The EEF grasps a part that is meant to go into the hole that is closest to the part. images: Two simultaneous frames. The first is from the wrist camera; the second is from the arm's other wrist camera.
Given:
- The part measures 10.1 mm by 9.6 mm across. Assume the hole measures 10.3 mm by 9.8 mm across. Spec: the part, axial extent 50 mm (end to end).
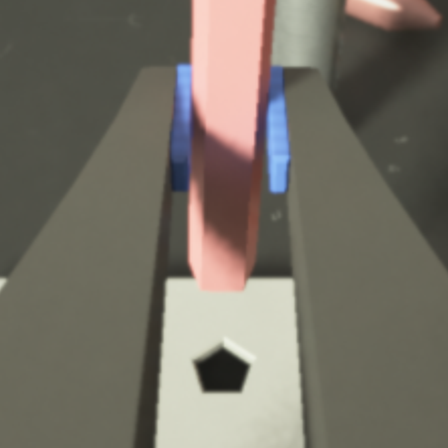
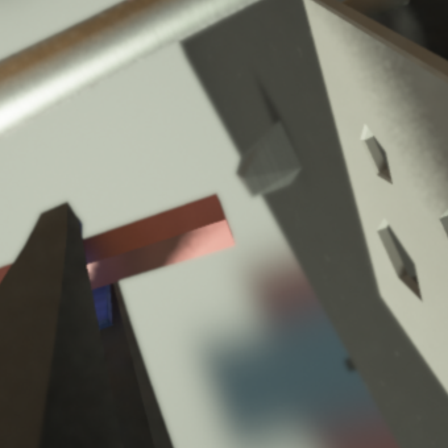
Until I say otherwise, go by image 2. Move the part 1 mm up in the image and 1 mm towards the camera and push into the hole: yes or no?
No. That move goes the wrong way. Tilt the part's tail end 4 deg down in the image, pivoting on its leading end. Move the part 1 mm up in the image and 1 mm away from the camera. Then guide it straight in.
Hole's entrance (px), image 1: (223, 367)
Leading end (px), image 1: (222, 268)
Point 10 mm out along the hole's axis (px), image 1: (223, 331)
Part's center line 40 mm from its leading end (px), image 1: (233, 44)
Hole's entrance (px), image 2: (375, 155)
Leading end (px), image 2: (226, 218)
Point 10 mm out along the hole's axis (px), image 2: (317, 178)
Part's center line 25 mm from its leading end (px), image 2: (102, 258)
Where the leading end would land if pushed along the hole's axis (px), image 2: (378, 158)
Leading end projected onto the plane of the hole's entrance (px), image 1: (223, 373)
